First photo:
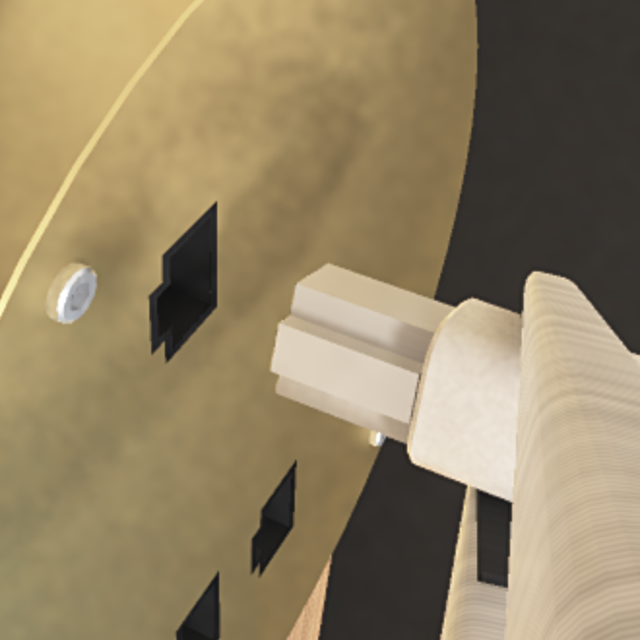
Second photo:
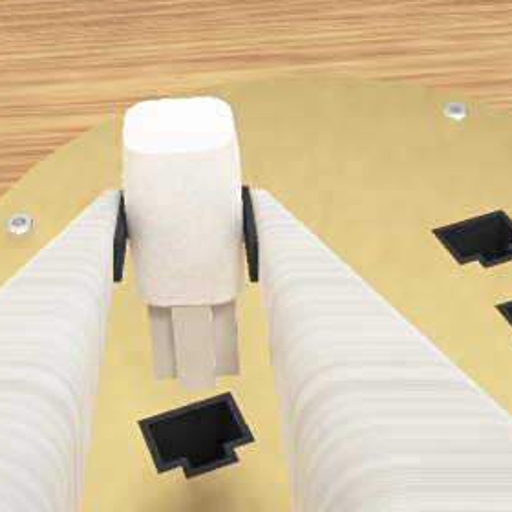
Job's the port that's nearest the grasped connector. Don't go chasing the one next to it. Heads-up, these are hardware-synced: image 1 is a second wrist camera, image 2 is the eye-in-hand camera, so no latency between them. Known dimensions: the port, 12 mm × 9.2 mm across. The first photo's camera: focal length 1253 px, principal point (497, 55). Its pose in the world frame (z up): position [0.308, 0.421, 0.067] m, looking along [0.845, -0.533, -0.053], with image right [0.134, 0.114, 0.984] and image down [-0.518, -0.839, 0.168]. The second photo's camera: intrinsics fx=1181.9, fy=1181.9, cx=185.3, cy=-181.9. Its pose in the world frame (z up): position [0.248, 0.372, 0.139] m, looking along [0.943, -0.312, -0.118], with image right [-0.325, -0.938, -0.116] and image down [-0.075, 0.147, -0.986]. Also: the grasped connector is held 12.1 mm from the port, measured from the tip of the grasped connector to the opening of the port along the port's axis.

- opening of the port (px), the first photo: (191, 282)
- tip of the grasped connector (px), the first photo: (300, 326)
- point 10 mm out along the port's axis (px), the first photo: (278, 317)
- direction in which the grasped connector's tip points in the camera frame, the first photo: [-0.92, -0.26, 0.29]
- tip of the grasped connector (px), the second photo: (197, 359)
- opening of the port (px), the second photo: (195, 431)
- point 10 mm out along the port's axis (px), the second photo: (193, 376)
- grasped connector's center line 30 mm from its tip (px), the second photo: (182, 182)
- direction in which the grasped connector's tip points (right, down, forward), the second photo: [0.07, 0.93, 0.37]
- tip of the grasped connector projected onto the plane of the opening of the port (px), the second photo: (199, 425)
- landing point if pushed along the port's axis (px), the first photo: (194, 284)
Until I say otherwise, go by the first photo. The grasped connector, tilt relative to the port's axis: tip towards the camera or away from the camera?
away
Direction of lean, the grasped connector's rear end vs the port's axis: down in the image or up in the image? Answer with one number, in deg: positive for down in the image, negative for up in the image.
-1.2
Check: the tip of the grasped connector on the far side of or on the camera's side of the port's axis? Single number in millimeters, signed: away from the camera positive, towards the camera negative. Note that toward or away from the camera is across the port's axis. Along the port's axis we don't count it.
+1.1
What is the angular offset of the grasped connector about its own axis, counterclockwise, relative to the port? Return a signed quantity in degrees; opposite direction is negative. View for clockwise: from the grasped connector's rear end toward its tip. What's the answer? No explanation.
-20.1
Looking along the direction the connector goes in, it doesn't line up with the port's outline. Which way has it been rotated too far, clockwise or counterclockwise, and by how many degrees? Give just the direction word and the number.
clockwise 20.1
